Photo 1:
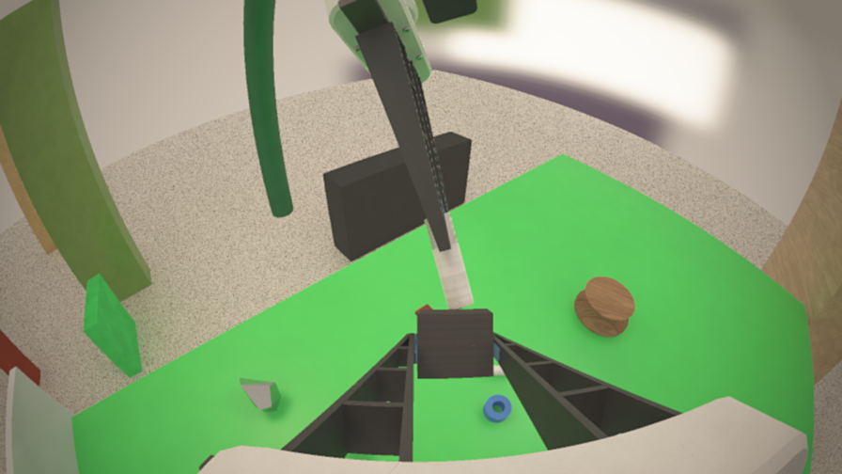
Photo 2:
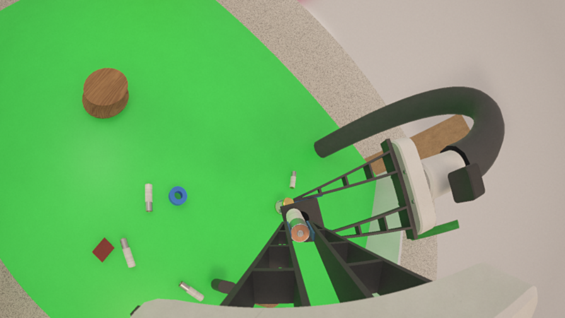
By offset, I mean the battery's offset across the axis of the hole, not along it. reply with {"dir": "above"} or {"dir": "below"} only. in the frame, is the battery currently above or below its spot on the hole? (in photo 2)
{"dir": "above"}
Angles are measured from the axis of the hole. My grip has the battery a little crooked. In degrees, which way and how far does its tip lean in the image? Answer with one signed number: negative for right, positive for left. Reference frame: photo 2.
16°
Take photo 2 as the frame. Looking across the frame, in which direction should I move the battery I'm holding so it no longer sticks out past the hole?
To the right.
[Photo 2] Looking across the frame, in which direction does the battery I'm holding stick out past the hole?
To the left.
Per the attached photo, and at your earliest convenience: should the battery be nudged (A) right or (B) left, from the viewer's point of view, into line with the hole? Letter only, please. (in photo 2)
A
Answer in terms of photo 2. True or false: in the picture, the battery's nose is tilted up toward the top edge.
True
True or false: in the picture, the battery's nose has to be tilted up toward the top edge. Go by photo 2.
False
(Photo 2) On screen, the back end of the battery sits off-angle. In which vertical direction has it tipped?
Down
